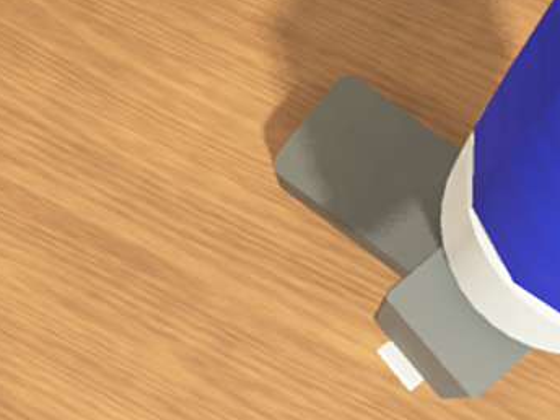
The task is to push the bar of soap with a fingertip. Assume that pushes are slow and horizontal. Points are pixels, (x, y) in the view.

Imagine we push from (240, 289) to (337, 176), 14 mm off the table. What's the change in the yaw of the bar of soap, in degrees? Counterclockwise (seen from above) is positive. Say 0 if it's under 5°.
-19
